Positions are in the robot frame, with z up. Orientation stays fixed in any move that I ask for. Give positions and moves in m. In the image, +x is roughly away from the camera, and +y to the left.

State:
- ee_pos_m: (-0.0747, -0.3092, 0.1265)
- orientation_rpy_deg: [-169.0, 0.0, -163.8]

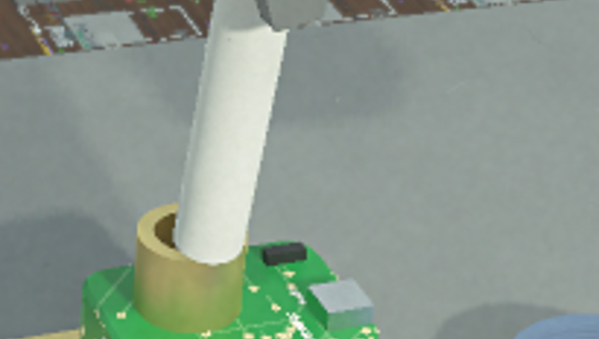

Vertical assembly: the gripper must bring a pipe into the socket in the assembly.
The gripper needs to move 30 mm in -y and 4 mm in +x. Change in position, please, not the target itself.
(0.0040, -0.0300, 0.0000)
